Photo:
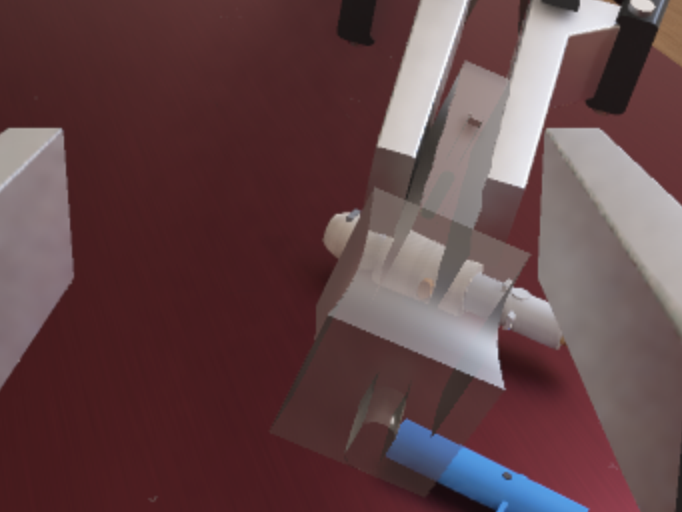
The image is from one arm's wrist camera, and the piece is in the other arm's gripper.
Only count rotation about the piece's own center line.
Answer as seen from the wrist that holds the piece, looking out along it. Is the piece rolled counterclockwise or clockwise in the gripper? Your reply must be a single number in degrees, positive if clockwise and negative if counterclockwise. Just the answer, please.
-9.8
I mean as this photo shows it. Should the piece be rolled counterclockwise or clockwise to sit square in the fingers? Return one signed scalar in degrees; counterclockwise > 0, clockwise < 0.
9.8
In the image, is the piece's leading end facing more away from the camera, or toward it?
toward
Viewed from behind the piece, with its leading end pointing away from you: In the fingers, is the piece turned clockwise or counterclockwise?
counterclockwise
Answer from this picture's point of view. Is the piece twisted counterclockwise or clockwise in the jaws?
clockwise
